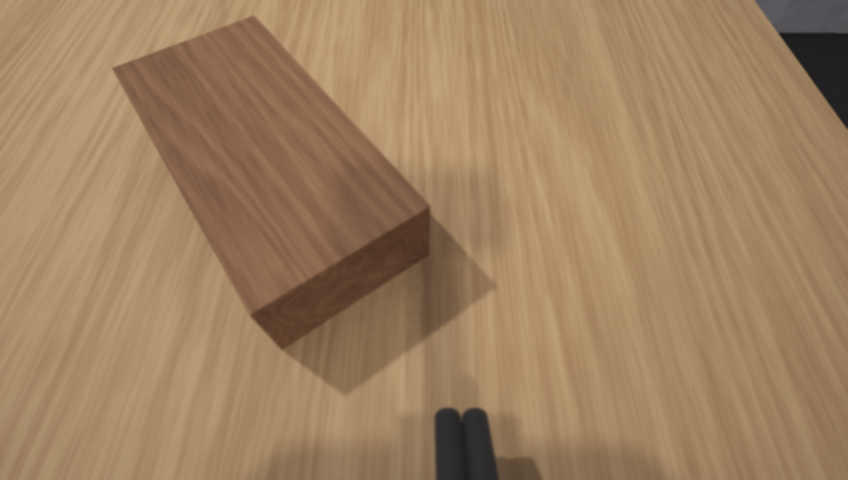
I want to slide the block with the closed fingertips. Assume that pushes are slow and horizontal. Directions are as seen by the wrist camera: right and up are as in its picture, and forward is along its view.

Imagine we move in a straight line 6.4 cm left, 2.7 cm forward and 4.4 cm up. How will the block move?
It slides, and turns clockwise by about 10° (seen from above).

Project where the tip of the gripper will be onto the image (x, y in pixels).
(261, 256)

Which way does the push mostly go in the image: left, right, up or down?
left

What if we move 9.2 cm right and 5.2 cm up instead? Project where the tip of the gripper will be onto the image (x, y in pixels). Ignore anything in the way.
(798, 228)
